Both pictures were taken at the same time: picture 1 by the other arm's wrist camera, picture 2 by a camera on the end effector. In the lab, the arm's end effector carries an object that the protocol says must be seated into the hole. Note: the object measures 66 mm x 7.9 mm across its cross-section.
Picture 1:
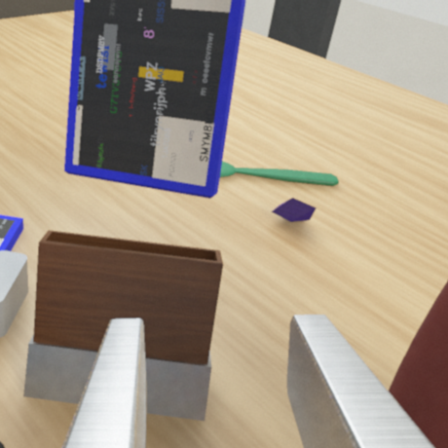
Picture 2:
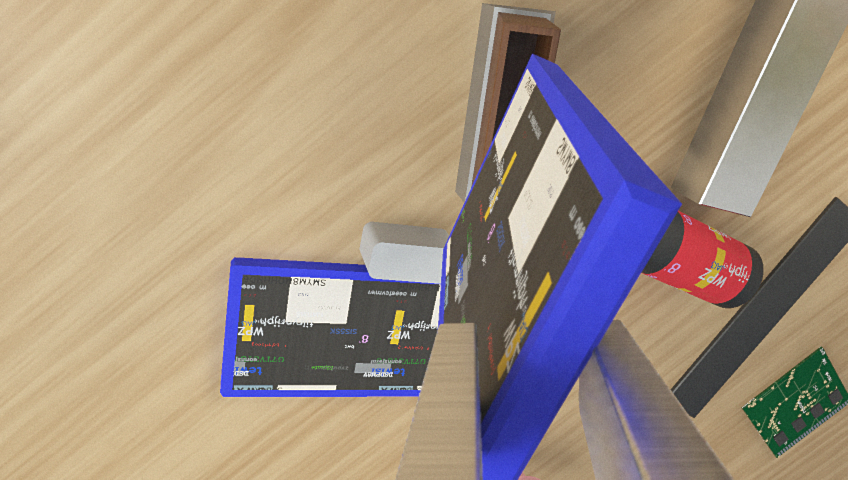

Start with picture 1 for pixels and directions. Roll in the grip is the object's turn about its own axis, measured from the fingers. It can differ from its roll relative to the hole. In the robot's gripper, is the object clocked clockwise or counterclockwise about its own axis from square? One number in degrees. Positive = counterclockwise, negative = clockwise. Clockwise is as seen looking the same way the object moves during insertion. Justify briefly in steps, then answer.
Across its tip, its midline runs from (70, 173) to (211, 197)
Square in the fingers, that would run from (63, 179) to (211, 190)
So it's rolled about 25° clockwise
Final answer: -25
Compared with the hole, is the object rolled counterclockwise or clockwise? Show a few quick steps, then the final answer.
Across its tip, its midline runs from (70, 173) to (211, 197)
Matched to the hole, that would run from (64, 176) to (213, 193)
So it's rolled about 15° clockwise
Final answer: Clockwise
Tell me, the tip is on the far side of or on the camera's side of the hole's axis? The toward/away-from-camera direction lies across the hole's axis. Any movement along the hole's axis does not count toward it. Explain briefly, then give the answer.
Picture 1: tip at (138, 184), hole at (131, 245)
Picture 2: tip at (496, 161), hole at (512, 142)
Let g be the gap along the axis, d the offset away from picture 1's camera, and s the offset to the right in picture 1
s ≈ 0.1 mm
In picture 1 it looks 25.9 mm out along the axis: 0.95 g + 0.3 d = 25.9
In picture 2 it looks -5.8 mm across the axis (right is positive): -0.94 d + 0.34 s = -5.8
Solving: g = 25.3 mm, d = 6.2 mm
Final answer: Far side
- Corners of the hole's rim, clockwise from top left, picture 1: (51, 231), (215, 251), (217, 261), (45, 240)
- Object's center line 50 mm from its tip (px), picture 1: (151, 61)
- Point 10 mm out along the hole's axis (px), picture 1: (134, 223)
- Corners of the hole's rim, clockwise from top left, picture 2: (509, 30), (552, 36), (514, 242), (476, 237)
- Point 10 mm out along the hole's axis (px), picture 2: (514, 150)
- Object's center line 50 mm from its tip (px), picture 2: (506, 219)
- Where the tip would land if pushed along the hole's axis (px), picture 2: (493, 140)
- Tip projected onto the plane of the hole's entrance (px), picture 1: (132, 241)
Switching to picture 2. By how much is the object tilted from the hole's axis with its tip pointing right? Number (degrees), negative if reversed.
0
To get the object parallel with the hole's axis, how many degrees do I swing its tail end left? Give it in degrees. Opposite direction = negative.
0
